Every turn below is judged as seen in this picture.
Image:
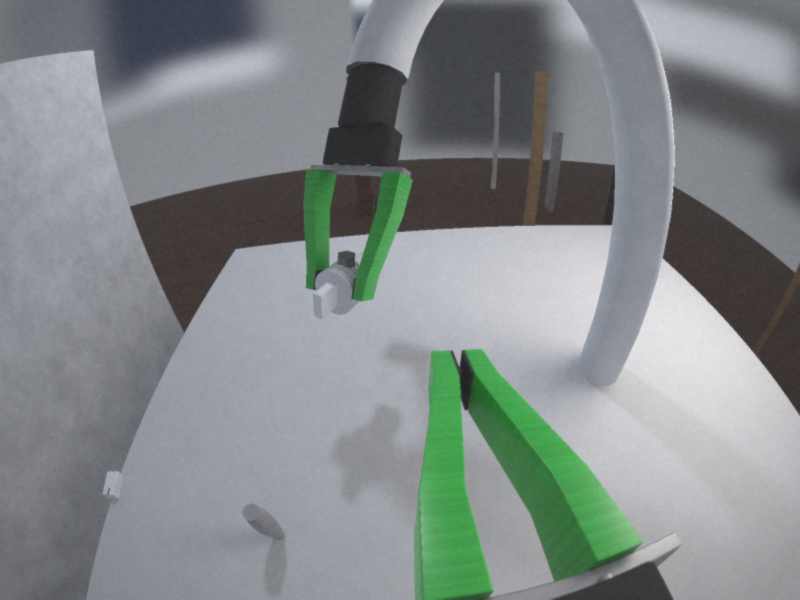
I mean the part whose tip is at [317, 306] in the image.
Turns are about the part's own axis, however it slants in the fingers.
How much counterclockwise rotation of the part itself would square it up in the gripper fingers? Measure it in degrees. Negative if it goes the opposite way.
7
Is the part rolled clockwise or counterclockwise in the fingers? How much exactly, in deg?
Clockwise, 7 degrees
